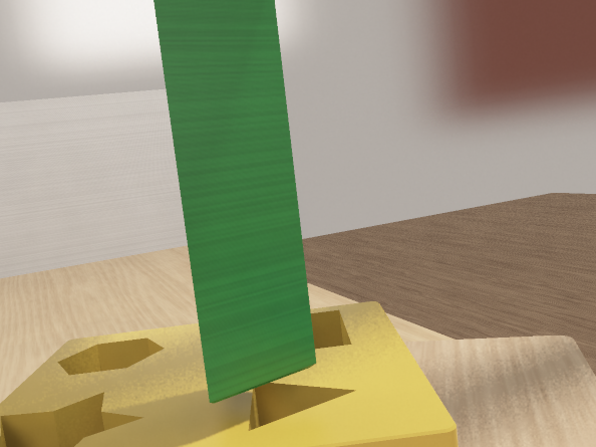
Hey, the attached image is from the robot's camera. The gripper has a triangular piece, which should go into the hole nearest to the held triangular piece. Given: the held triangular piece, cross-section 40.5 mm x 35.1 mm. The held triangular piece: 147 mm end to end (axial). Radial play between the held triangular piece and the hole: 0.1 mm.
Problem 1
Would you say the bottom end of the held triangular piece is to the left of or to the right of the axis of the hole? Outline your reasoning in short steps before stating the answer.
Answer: Lower end at (247, 377), hole at (286, 399)
Gap along the axis ≈ 9.2 mm
Pushed straight in, it lands at (250, 403)
Its miss has a component of 36.1 px to the left
Scale that way ≈ 3.03 px/mm
Offset = 36.1 / 3.03 = 11.9 mm
So: Left
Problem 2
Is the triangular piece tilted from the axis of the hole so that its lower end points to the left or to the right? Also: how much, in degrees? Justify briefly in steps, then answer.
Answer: Lower end at (247, 377)
50 mm back along its center line: (227, 227)
If it were straight, that would be at (226, 227)
The difference has a component of 1.0 px to the right
At about 3.15 px/mm, that's 1.0 / 3.15 = 0.3 mm
Its top leans asin(0.3 / 50) = 0° that way
So: 0°
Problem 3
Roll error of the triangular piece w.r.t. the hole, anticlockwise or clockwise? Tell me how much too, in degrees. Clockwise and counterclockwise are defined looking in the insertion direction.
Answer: 5° anticlockwise
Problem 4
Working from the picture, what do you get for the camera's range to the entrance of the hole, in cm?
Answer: 21.9 cm
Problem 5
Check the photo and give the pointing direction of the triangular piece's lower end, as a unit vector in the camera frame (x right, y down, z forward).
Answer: [0.11, 0.98, 0.13]
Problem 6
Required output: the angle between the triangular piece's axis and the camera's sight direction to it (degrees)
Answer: 70
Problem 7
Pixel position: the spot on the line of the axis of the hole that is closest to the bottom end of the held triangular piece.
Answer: (283, 372)
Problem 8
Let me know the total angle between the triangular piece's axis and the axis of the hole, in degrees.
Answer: 0
